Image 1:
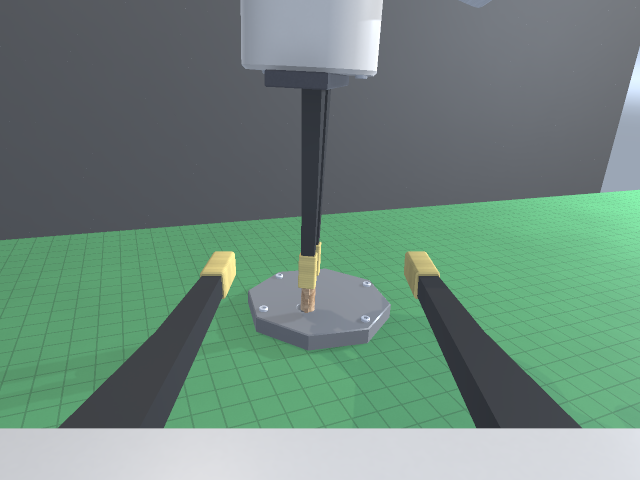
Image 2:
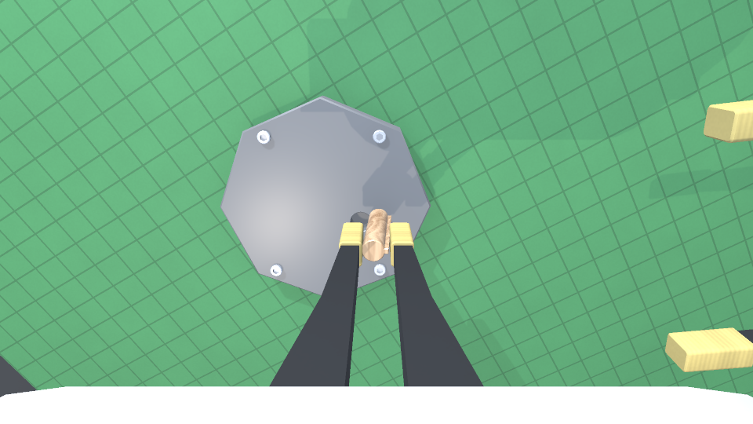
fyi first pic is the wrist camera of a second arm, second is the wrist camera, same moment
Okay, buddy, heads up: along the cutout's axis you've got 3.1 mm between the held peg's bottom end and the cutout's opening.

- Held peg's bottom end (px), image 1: [307, 309]
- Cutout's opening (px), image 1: [303, 306]
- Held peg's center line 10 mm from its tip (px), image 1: [308, 293]
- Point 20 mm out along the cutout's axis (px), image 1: [305, 277]
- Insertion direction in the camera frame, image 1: [-0.05, 0.94, 0.34]
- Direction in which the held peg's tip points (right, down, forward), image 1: [-0.05, 0.96, 0.29]
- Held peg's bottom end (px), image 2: [378, 217]
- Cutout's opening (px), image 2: [360, 222]
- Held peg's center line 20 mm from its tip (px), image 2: [375, 234]
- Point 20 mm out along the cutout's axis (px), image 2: [358, 239]
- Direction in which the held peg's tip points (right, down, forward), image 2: [0.06, -0.33, 0.94]
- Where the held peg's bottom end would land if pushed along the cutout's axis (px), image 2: [378, 215]
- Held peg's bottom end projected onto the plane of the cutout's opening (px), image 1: [307, 313]
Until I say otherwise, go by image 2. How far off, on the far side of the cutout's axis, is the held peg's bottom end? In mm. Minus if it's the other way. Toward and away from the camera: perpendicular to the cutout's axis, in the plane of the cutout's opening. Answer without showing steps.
-3.6
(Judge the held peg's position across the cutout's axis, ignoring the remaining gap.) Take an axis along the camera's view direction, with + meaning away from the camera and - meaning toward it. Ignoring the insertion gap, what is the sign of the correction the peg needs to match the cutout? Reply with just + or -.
+
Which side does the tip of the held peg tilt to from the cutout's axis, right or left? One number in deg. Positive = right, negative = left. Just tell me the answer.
3
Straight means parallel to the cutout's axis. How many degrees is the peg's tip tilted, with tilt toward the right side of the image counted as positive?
3°
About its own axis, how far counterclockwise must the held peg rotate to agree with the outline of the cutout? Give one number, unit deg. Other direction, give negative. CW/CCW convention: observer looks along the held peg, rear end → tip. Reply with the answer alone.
0
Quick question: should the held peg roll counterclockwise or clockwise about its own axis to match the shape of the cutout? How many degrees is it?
0 degrees
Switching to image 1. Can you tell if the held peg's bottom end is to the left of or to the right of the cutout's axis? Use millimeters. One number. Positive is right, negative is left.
2.2
